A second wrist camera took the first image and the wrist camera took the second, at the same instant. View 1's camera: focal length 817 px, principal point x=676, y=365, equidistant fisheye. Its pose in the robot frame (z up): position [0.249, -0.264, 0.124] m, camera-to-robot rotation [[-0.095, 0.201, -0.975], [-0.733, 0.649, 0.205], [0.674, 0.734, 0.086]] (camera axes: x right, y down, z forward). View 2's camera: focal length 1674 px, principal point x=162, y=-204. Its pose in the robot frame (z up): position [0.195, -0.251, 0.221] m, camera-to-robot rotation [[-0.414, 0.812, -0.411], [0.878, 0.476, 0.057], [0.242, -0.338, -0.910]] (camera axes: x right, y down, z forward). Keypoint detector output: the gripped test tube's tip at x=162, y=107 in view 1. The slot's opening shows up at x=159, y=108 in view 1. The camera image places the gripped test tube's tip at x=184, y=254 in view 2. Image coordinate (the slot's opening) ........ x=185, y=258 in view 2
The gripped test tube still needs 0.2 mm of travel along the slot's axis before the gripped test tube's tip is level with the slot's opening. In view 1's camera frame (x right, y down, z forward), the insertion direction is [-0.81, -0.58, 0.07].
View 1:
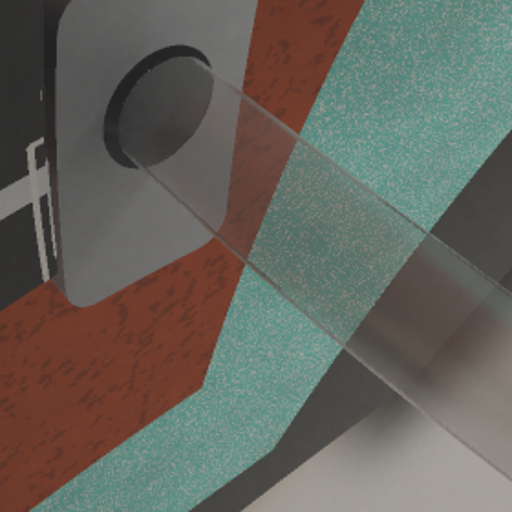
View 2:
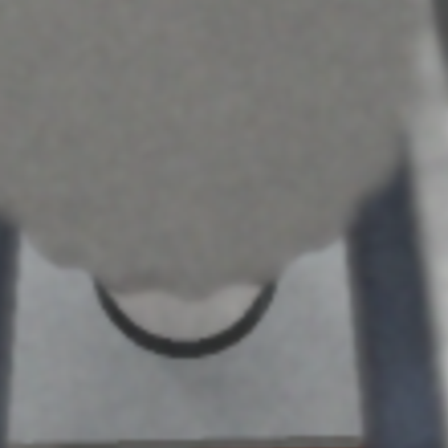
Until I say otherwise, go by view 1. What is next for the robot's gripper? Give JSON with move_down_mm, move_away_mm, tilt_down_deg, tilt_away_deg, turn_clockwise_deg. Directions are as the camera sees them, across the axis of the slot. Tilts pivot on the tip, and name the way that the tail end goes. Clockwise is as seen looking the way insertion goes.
{"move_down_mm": 0.3, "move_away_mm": -0.2, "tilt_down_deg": 0, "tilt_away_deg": 0, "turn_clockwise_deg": 0}
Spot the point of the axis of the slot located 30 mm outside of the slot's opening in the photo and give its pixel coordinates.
x=301, y=227
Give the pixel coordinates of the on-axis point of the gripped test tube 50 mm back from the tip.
x=431, y=325
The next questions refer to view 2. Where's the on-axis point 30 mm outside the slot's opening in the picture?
x=185, y=227
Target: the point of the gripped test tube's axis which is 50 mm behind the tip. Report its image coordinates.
x=182, y=189
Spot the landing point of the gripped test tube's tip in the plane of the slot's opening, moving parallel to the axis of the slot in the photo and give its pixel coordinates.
x=184, y=254
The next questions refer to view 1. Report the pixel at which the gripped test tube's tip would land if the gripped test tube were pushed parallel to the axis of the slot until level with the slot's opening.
x=162, y=106
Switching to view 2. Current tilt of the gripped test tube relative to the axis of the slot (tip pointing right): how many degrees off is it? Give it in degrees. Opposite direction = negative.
0
